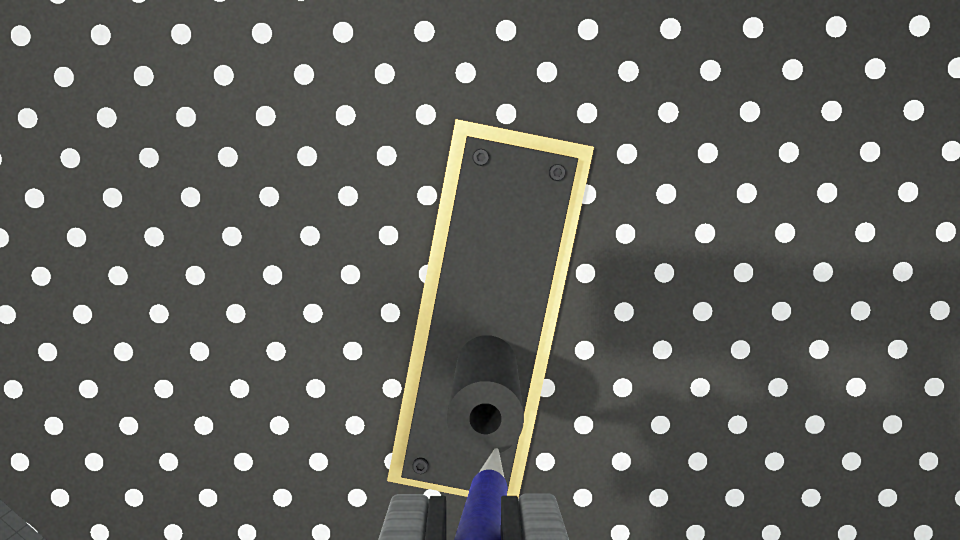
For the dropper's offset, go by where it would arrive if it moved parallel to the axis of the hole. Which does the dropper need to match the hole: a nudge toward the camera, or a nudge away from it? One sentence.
It needs a nudge toward the camera.

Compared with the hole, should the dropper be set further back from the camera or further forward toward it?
Further forward

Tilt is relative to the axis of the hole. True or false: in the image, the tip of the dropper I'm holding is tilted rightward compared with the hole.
True

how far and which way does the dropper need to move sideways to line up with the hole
2.7 mm left

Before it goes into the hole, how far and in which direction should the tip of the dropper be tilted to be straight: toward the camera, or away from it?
12° toward the camera
